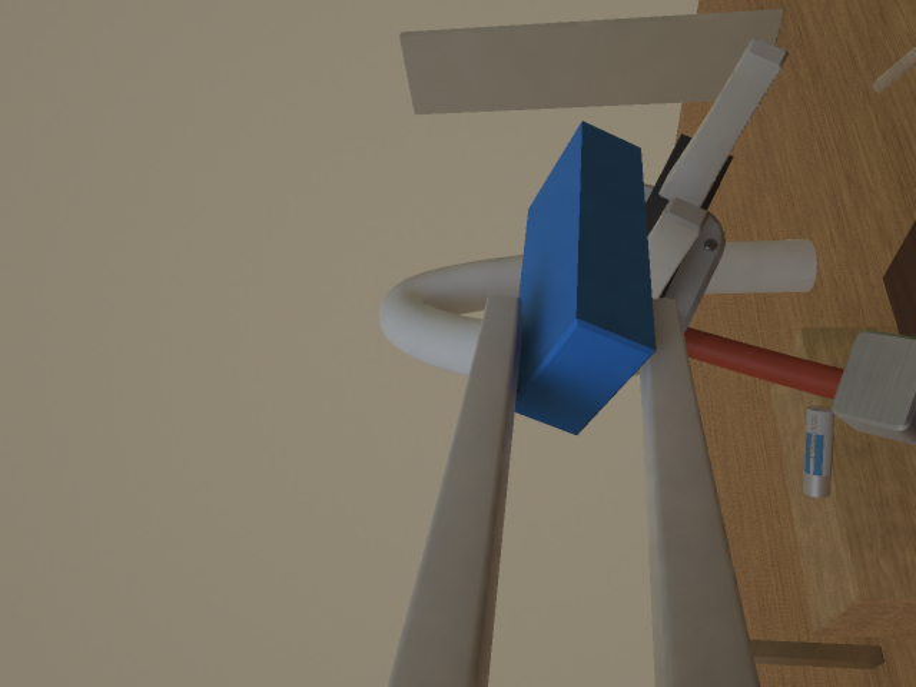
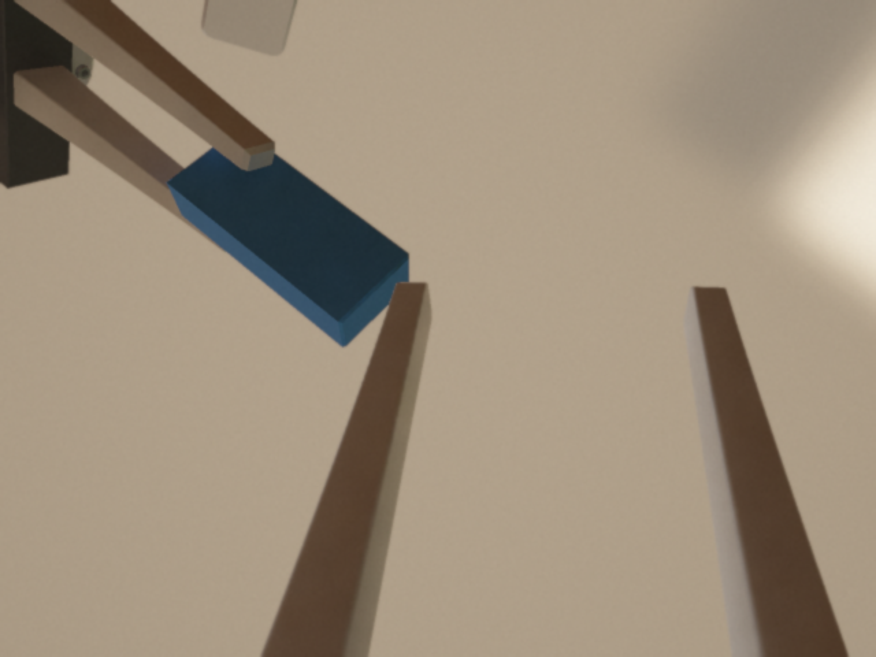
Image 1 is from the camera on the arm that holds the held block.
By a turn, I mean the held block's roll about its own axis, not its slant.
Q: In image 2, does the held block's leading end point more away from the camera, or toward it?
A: Toward
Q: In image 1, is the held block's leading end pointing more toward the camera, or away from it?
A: Away
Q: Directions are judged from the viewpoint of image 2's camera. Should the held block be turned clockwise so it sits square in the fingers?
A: Yes
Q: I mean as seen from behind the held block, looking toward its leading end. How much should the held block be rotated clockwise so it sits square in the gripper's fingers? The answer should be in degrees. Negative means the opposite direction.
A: -28
